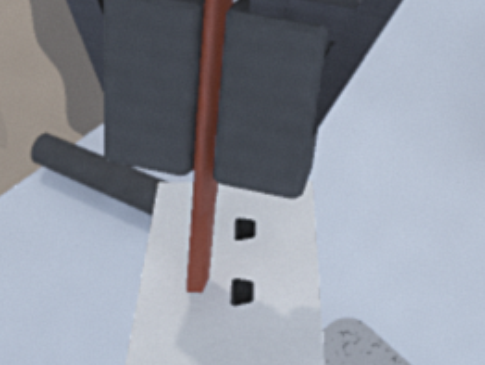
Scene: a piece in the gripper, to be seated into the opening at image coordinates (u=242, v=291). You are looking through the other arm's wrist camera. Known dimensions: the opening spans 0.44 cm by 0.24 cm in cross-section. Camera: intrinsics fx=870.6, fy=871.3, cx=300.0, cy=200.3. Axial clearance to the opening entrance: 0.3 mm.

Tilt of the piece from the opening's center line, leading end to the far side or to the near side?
Near side
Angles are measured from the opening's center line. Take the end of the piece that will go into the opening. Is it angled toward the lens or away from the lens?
Toward the lens
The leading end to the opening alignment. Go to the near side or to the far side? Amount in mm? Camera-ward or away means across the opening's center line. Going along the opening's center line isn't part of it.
1 mm to the near side
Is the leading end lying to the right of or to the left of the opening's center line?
Left
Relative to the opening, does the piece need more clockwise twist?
No.
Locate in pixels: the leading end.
(198, 284)
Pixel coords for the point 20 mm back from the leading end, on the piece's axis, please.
(210, 125)
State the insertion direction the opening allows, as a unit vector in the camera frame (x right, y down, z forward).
[-0.01, 0.81, 0.59]
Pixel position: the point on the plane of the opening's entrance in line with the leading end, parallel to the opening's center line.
(198, 286)
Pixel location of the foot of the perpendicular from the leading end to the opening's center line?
(242, 289)
